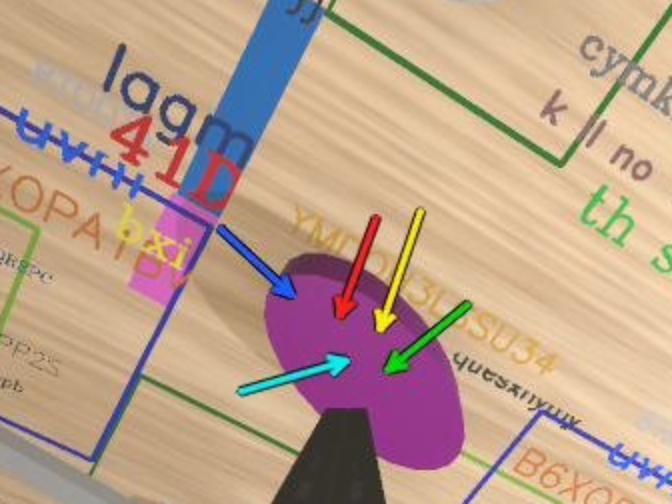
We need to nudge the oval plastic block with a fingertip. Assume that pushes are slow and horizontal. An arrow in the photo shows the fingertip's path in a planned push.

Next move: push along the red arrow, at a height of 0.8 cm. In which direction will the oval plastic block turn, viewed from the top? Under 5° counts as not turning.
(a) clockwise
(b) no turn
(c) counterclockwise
c
